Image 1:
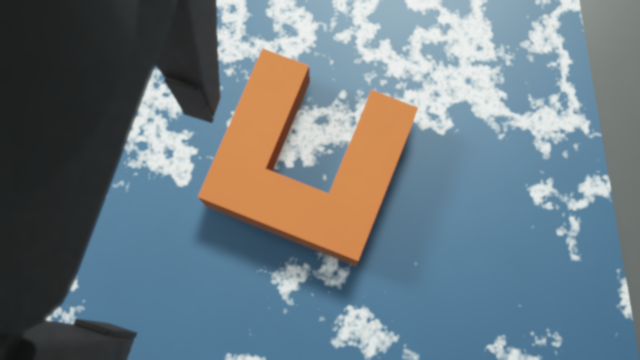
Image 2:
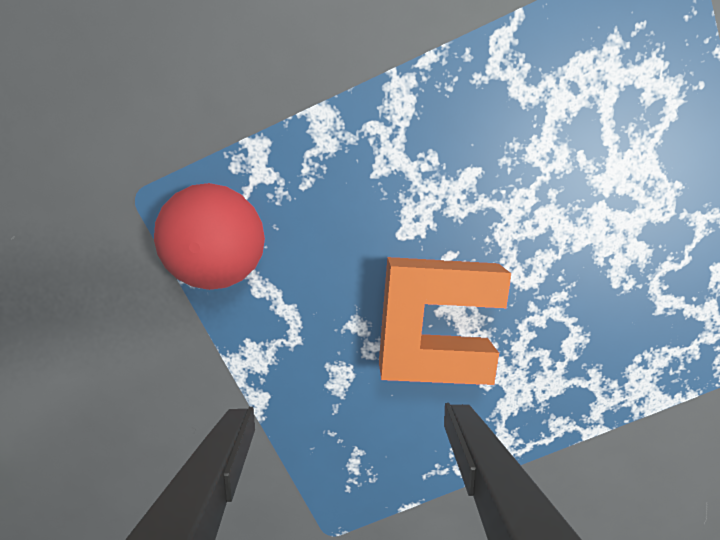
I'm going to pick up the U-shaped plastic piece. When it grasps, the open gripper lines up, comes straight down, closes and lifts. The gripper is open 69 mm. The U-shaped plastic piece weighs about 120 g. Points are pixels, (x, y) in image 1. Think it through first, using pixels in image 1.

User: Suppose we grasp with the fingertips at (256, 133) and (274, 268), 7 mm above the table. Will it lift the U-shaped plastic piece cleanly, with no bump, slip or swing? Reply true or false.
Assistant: Way in: a finger hits the U-shaped plastic piece at (244, 124).
Answer: false
